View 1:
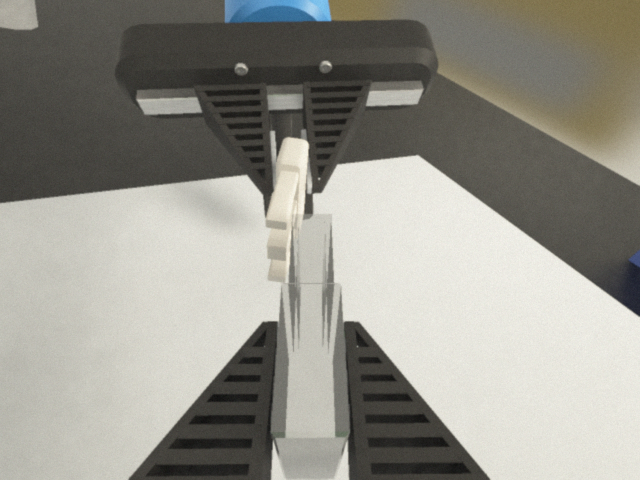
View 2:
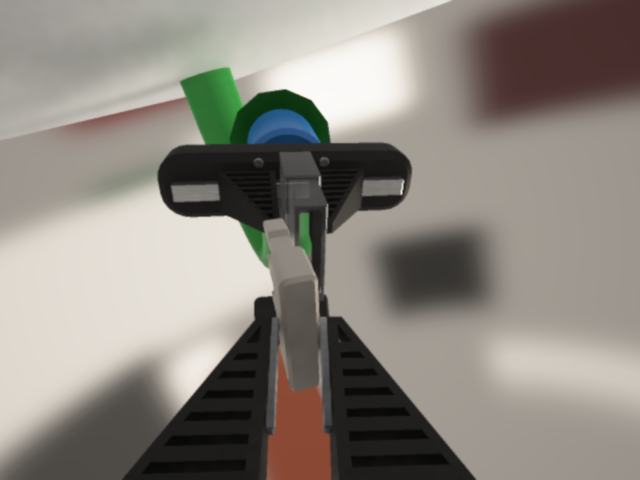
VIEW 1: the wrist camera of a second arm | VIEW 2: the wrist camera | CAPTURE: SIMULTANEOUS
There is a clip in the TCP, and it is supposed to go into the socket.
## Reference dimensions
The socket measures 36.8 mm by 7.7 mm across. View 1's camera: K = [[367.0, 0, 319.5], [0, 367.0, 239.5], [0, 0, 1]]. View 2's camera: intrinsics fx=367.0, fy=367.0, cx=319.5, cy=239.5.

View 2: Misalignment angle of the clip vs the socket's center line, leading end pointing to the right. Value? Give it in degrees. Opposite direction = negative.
-7
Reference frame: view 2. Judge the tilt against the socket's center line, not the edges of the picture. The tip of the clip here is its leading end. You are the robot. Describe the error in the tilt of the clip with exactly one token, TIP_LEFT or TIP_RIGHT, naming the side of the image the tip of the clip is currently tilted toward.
TIP_LEFT
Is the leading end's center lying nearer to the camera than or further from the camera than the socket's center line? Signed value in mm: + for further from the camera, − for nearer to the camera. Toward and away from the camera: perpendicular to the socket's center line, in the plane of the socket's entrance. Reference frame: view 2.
-2.2
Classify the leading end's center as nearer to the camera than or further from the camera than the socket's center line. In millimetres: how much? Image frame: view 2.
2.2 mm nearer
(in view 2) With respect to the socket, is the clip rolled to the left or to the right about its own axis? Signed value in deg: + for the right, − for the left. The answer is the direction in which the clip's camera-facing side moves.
-4
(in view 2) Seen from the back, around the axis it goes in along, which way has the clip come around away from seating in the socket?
Counterclockwise
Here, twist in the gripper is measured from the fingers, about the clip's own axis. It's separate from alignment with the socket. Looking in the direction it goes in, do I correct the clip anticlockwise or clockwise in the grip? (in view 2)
clockwise
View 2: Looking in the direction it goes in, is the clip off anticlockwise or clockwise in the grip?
anticlockwise
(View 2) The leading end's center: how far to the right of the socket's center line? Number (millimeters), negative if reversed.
-11.5
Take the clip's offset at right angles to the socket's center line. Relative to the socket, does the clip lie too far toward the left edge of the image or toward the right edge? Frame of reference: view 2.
It lies too far toward the left edge.
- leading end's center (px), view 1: x=276, y=254
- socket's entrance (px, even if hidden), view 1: x=311, y=257
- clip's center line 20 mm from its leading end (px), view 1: x=286, y=212
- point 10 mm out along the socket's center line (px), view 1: x=311, y=234
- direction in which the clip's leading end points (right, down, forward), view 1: [-0.11, 0.74, -0.66]
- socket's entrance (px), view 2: x=310, y=257
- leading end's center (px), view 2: x=277, y=260
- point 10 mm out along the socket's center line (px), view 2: x=314, y=273
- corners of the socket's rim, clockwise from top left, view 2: x=299, y=210, x=322, y=210, x=319, y=297, x=299, y=299
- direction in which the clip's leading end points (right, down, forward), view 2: [-0.27, -0.48, 0.83]
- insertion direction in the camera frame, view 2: [-0.15, -0.49, 0.86]
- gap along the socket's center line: 1.7 mm
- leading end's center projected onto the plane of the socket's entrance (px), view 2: x=277, y=257
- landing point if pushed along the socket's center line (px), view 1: x=275, y=258
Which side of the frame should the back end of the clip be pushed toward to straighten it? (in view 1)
Left
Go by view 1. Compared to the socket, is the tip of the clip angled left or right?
Left.
